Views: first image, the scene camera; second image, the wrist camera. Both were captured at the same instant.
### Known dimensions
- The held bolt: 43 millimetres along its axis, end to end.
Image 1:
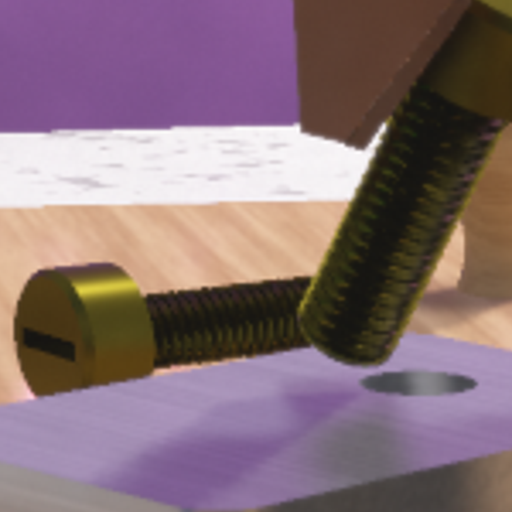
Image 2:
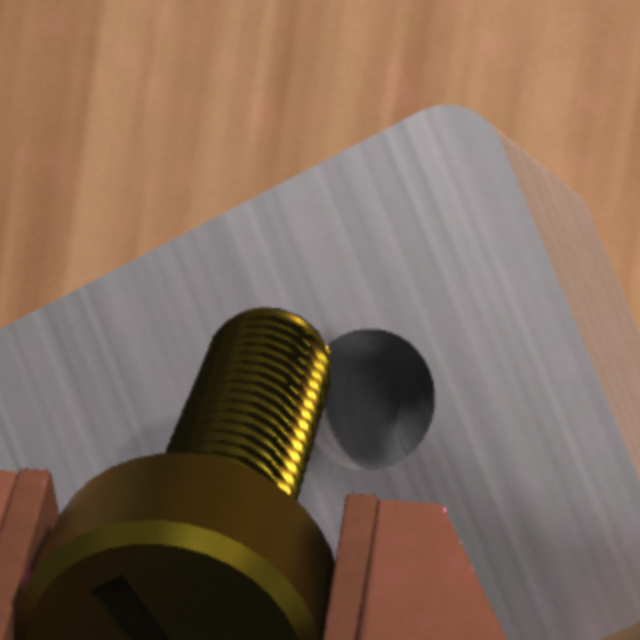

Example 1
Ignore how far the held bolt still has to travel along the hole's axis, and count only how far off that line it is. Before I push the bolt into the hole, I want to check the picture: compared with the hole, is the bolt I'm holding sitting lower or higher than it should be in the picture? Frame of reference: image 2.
higher
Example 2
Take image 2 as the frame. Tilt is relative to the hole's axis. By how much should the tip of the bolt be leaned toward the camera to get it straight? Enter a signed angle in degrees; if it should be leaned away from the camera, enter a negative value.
21°
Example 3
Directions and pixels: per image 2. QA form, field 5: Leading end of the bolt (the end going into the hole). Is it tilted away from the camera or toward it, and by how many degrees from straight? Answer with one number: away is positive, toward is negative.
21°
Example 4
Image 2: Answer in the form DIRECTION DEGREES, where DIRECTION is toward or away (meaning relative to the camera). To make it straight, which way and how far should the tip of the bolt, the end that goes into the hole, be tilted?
toward 21
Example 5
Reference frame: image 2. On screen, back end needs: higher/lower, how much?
Higher, 26°
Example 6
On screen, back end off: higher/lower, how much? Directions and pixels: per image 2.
Lower, 26°
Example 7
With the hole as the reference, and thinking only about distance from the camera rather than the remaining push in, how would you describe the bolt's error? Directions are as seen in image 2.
Further from the camera than the target
